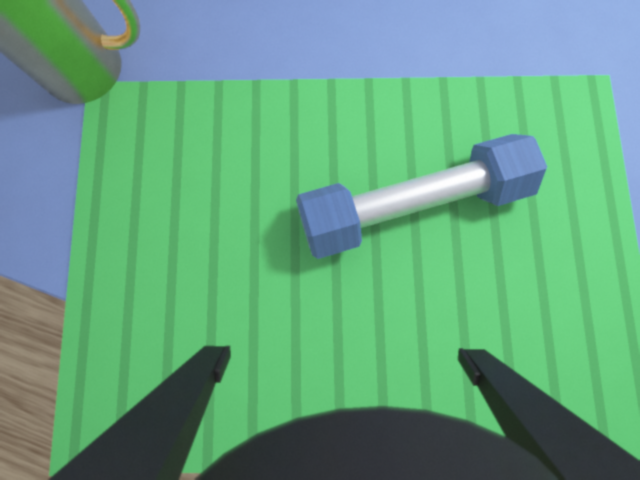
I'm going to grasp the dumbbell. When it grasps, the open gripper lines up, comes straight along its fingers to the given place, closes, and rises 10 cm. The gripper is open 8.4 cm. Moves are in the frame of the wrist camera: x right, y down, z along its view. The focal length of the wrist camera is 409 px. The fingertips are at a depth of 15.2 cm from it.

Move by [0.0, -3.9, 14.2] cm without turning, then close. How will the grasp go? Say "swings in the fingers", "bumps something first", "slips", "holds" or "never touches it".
slips

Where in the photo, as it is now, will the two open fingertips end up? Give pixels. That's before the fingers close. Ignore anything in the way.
[273, 242] and [390, 243]

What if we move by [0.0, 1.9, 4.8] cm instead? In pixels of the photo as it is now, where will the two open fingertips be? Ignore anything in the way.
[252, 362] and [424, 364]

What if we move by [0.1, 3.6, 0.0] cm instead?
[232, 448] and [459, 451]

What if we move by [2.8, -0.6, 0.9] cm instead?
[308, 329] and [521, 332]

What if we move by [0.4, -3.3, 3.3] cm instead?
[255, 258] and [441, 260]

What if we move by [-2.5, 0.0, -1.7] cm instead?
[144, 364] and [398, 367]

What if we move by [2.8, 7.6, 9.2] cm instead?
[311, 436] and [451, 438]

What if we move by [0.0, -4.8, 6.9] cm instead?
[259, 227] and [414, 229]
